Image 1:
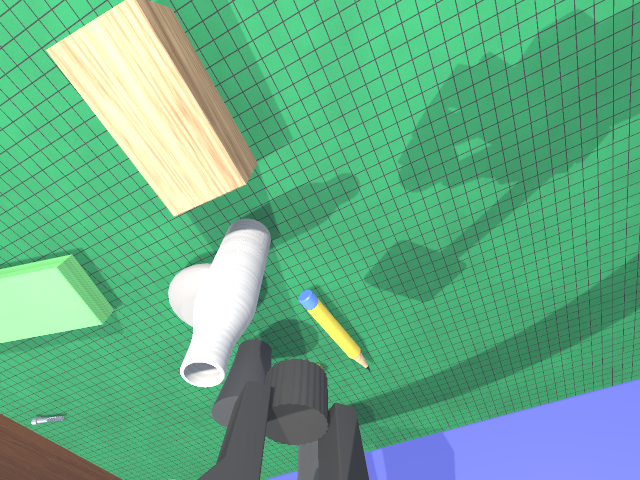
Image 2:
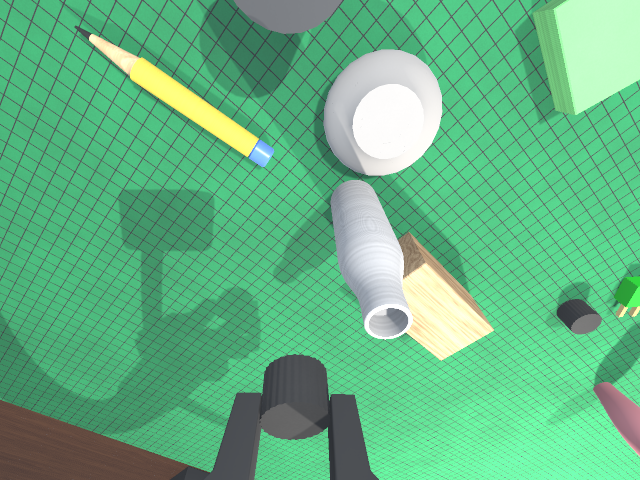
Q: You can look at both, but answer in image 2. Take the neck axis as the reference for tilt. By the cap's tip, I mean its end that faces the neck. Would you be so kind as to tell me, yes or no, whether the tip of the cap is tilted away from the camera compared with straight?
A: No
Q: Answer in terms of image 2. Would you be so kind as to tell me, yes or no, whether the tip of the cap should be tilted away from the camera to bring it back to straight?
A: Yes
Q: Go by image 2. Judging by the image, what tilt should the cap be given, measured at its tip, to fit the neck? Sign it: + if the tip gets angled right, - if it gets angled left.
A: 2°
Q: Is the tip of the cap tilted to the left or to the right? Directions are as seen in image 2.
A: The tip is tilted to the left.
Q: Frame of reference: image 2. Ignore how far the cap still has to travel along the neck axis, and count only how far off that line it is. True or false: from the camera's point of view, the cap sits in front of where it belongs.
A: False
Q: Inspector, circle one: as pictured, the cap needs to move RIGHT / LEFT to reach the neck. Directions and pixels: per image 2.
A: Right
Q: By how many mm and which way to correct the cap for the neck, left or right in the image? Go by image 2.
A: 39.2 mm right
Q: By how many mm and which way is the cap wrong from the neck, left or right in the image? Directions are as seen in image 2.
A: 39.2 mm left
